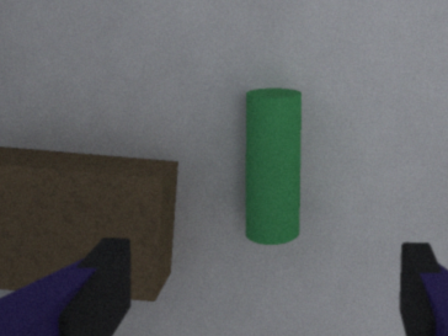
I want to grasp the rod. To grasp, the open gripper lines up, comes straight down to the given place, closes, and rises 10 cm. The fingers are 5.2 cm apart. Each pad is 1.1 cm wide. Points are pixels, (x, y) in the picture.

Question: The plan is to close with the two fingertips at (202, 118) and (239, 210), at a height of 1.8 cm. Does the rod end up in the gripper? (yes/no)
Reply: no
